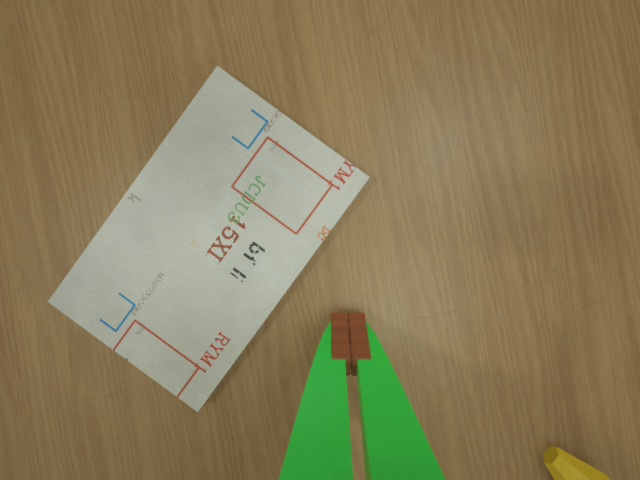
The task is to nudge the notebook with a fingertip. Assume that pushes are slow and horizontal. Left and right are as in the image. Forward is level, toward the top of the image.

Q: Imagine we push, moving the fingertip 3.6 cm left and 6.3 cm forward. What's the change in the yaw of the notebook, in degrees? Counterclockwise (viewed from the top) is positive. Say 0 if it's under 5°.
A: 28

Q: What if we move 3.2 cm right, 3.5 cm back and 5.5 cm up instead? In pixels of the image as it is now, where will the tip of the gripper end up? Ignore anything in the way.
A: (449, 456)

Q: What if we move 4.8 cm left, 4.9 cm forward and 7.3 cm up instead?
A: (195, 206)
